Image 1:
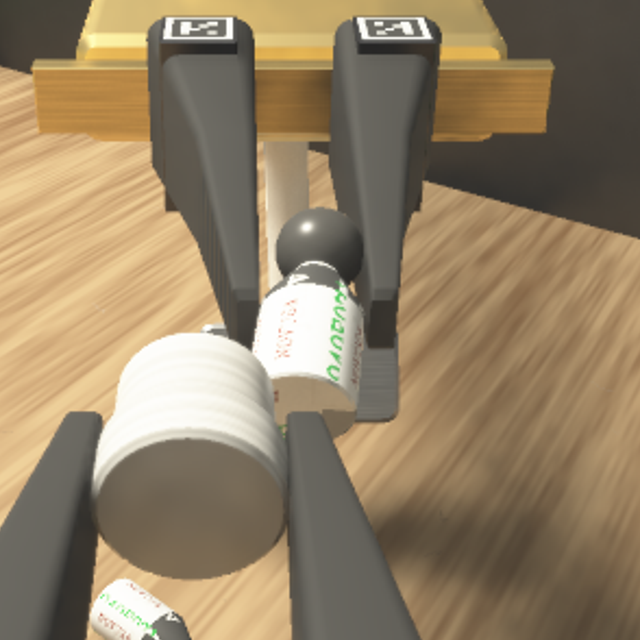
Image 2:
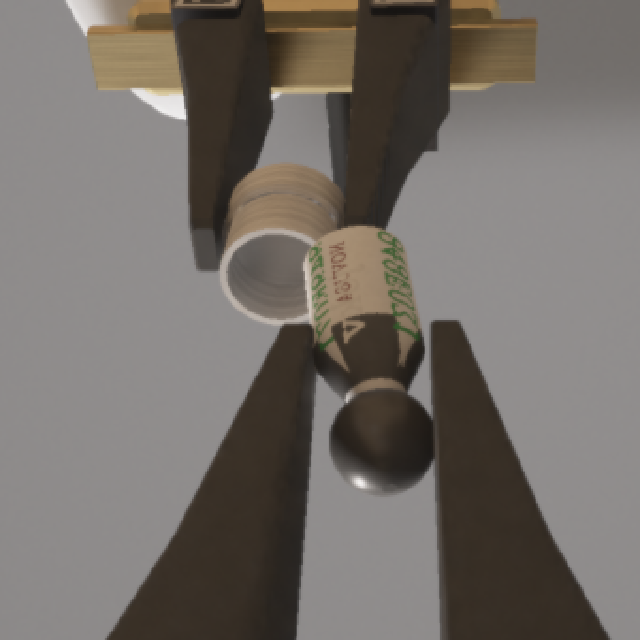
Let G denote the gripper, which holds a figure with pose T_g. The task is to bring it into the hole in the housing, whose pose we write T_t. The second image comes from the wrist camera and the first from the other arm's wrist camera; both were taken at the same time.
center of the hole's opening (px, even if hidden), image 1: (196, 398)
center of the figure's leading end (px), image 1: (299, 411)
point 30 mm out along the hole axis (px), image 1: (201, 289)
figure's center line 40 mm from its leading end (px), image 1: (321, 240)
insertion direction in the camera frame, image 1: [0.00, 0.53, -0.85]
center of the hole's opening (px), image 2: (278, 278)
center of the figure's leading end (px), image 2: (355, 260)
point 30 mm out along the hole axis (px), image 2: (260, 379)
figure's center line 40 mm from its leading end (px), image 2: (385, 458)
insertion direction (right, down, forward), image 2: [-0.01, -0.54, 0.84]
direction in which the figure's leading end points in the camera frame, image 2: [-0.15, -0.72, 0.68]
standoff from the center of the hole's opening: 13.5 mm
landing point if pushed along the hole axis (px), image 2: (357, 220)
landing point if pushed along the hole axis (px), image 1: (303, 466)
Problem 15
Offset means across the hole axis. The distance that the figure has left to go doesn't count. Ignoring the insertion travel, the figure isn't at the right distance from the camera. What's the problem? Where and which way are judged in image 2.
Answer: It's too close to the camera.
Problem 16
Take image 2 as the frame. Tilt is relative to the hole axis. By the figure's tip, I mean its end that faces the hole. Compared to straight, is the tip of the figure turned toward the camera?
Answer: Yes
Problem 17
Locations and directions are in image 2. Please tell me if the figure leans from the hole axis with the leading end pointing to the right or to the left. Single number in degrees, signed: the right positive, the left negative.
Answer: -9.7
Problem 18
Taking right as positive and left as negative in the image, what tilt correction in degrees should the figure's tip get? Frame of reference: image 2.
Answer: 9.7°
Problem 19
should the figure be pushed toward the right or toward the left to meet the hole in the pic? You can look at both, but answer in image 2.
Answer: toward the left
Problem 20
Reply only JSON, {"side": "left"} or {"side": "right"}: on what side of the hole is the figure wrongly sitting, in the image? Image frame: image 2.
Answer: {"side": "right"}
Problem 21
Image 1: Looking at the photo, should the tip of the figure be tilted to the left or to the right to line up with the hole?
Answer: To the right.
